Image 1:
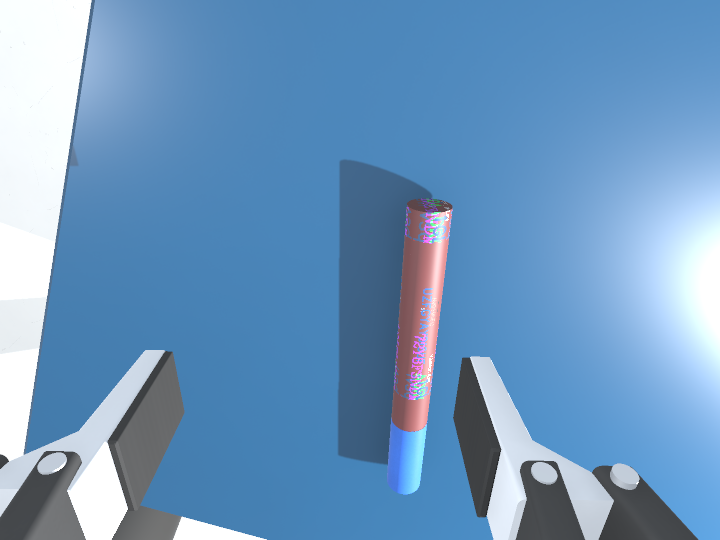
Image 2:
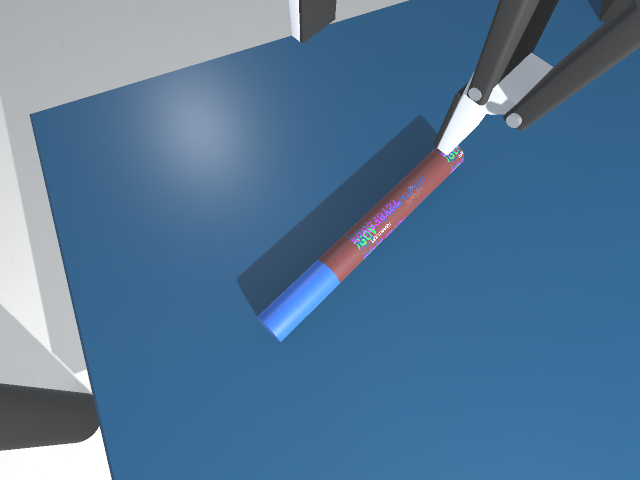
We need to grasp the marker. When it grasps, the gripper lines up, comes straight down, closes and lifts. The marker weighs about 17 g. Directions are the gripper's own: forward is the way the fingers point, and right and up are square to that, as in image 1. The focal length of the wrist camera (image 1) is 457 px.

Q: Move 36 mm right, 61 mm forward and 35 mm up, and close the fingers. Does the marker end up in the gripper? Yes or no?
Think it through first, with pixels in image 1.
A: Open fingertips: [326, 194] and [537, 199]
Their height above the table: 4 mm
Way in: clear.
The fingers overlap it by 12 mm from their tips.
Width at the pads: 15 mm
Once gripped, the pads press on it head-on.
Weight: about 17 g
Center of mass: [414, 365], 67 mm horizontally from the middle of where it's gripped
The pads can hold that.
Answer: Yes

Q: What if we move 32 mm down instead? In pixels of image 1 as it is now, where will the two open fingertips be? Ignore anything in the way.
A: [195, 464] and [444, 469]
